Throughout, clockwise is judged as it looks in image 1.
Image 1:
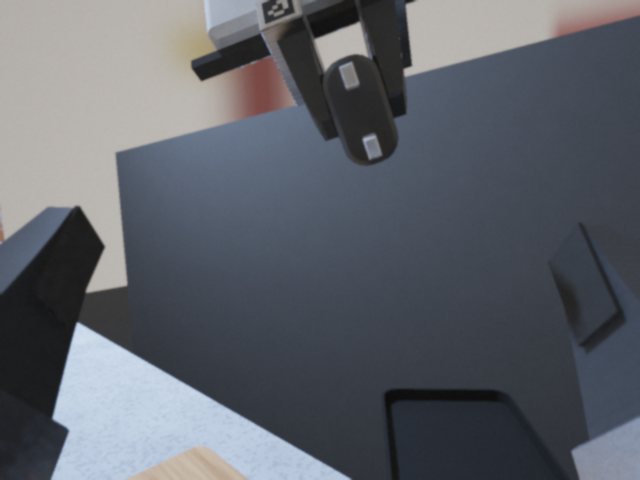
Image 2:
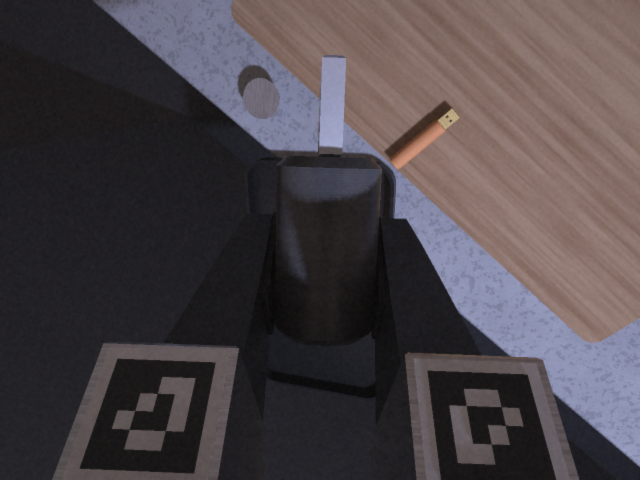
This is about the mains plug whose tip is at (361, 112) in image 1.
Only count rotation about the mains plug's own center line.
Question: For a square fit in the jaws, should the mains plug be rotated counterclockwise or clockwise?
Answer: Clockwise
